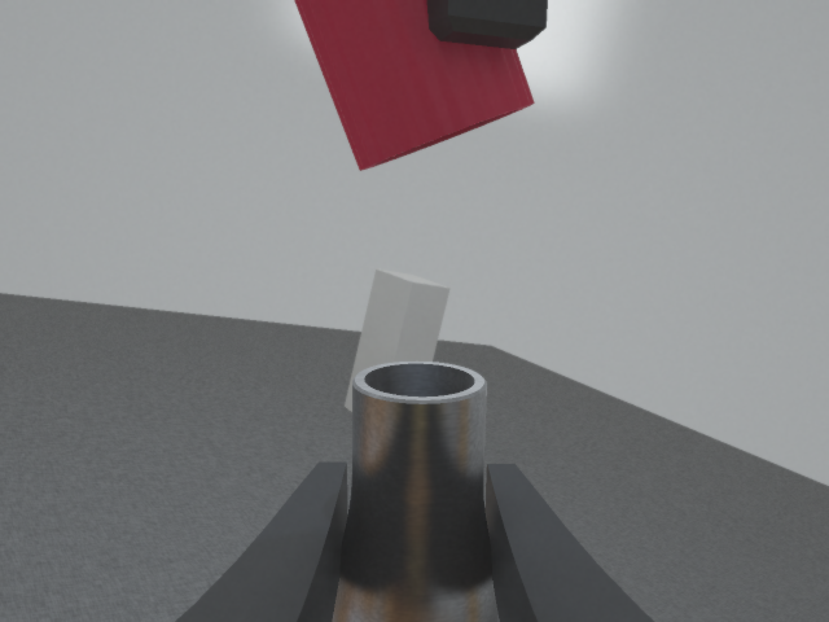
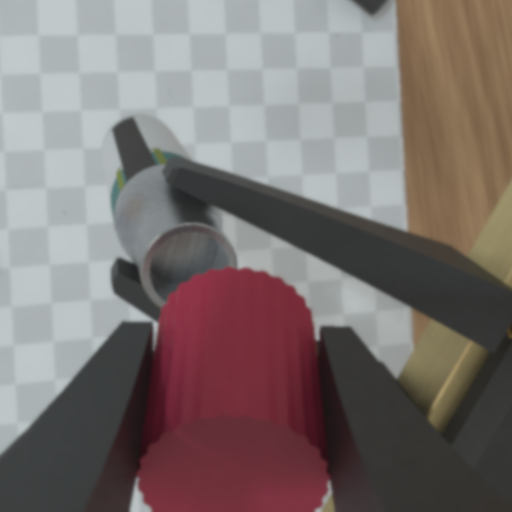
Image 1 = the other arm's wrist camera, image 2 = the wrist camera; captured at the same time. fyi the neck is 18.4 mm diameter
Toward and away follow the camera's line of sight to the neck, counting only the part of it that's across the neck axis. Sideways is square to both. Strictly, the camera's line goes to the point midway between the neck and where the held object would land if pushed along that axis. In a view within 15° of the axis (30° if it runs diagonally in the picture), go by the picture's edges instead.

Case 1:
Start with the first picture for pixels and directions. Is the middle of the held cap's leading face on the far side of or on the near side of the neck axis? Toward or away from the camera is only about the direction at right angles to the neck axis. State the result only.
Near side
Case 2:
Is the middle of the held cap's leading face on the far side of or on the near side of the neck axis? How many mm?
Near side, 1.3 mm
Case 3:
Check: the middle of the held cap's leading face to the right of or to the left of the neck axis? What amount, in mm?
Right, 2.8 mm
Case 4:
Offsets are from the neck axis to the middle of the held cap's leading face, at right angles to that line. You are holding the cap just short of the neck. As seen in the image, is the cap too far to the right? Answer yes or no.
Yes
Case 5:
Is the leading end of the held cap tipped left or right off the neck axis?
Right
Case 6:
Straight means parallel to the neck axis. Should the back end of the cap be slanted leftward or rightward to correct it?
It should be slanted rightward.
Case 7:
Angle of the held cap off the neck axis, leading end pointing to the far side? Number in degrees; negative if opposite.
-1
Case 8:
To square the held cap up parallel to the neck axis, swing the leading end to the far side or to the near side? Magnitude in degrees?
Far side, 1°
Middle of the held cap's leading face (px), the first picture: (446, 137)
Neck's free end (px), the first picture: (419, 379)
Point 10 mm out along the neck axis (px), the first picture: (420, 307)
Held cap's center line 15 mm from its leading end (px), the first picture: (403, 20)
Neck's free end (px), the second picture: (189, 270)
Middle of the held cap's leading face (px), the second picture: (236, 328)
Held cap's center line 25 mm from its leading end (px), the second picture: (233, 466)
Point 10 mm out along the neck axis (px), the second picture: (197, 289)
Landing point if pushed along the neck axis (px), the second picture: (203, 260)
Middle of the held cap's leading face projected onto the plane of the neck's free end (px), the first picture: (440, 382)
